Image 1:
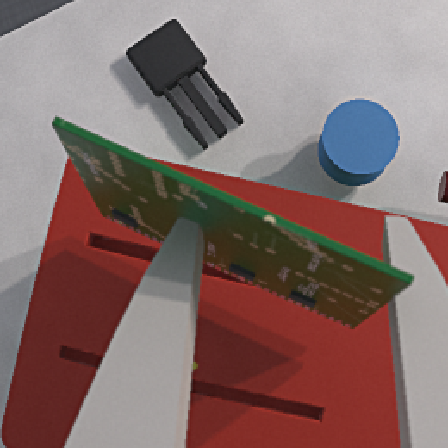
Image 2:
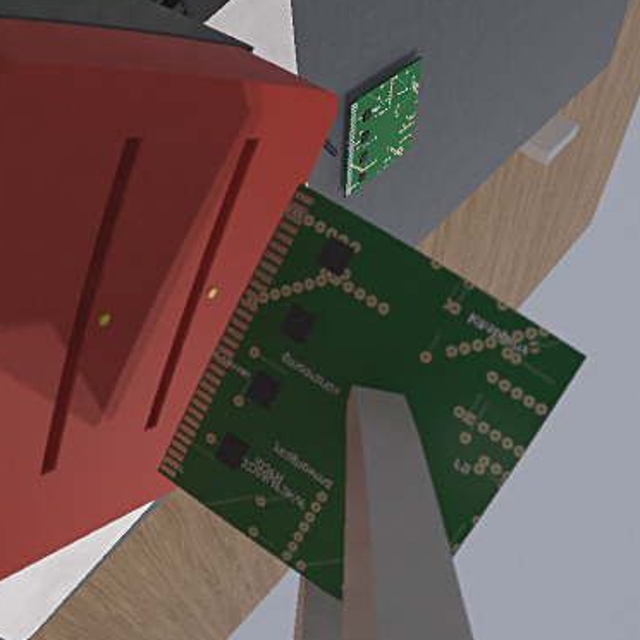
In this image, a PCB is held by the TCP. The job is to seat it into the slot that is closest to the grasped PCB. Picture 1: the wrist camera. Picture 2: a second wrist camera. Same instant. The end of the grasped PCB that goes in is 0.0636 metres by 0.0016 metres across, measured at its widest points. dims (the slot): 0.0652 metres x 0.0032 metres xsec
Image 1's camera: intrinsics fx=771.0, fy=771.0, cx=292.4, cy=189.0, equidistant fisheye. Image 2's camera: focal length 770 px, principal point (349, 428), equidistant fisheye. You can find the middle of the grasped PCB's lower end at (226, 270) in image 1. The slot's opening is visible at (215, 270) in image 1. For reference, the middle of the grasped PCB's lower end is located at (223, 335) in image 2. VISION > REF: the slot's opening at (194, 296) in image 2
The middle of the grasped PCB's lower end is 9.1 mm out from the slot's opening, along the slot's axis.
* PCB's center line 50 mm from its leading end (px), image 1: (227, 211)
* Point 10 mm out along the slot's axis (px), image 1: (213, 266)
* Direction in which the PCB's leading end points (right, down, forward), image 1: [-0.09, 0.30, 0.95]
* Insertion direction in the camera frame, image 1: [-0.05, 0.19, 0.98]
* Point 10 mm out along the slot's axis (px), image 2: (232, 323)
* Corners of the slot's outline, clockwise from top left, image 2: (247, 138), (258, 139), (155, 425), (145, 429)
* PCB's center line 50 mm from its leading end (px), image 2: (449, 484)
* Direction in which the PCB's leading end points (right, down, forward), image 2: [-0.82, -0.55, 0.17]
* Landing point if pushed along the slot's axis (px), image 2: (190, 310)
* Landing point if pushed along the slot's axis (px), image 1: (228, 273)

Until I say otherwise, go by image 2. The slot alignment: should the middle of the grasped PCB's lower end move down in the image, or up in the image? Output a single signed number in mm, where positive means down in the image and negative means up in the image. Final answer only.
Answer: -2.7

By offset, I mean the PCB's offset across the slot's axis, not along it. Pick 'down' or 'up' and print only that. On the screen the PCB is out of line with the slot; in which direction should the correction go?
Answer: up

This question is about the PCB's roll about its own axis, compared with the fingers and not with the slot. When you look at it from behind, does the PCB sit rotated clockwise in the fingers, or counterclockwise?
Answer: clockwise

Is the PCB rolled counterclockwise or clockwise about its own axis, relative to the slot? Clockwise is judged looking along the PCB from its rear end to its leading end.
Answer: Clockwise

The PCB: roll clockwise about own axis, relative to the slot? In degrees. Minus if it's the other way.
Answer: 11

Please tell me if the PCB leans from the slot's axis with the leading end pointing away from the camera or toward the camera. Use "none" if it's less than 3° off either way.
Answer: Toward

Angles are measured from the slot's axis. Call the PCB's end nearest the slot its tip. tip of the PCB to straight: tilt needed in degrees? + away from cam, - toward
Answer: +6°

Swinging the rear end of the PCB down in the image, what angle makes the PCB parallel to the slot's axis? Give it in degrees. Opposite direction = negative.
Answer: 3

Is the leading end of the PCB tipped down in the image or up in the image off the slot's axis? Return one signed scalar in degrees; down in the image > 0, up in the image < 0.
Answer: 3

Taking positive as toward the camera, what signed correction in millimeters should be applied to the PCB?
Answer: +1.7 mm

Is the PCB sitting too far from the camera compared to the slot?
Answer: Yes

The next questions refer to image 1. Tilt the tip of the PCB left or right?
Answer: Right

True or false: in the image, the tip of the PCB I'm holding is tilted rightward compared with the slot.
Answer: False
